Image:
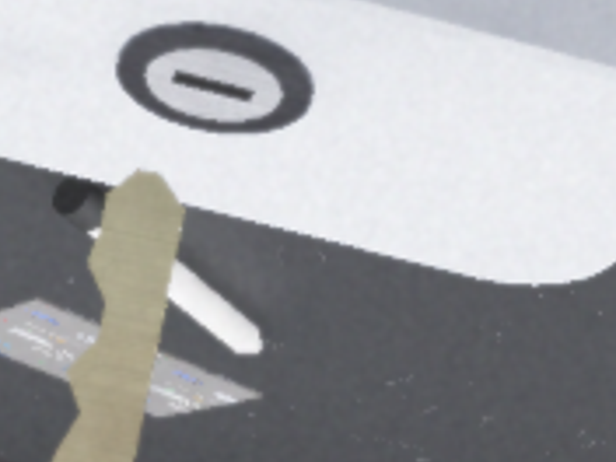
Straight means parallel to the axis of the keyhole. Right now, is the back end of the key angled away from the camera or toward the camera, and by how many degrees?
Away from the camera, 12 degrees

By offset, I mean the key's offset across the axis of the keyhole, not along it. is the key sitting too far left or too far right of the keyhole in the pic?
too far left

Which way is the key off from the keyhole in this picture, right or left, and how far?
Left, 5 mm

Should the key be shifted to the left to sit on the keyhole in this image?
No
